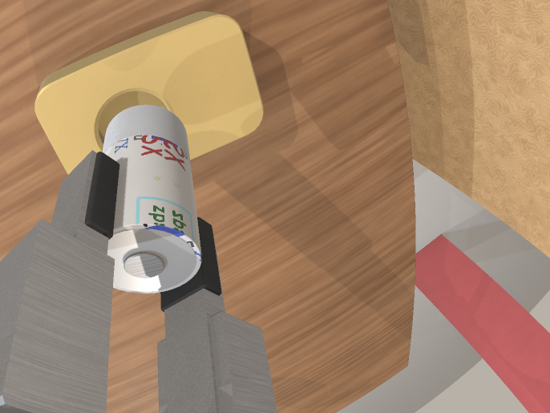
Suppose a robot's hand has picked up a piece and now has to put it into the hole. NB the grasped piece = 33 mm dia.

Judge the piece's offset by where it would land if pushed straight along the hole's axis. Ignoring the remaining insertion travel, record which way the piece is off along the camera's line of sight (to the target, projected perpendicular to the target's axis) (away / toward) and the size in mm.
Toward, 2.5 mm
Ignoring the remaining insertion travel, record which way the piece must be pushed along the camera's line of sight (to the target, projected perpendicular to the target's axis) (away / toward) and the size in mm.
Away, 2.5 mm
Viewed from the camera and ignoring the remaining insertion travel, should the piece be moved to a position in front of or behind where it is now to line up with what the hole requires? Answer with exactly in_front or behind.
behind
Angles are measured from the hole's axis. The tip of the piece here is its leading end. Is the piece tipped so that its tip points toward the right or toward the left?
Its tip points toward the right.
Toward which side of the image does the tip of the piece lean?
Right
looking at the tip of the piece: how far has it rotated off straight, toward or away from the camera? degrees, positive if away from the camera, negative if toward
-8.3°
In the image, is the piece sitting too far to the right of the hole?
Yes
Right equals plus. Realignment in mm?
-2.0 mm
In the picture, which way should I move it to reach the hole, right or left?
left
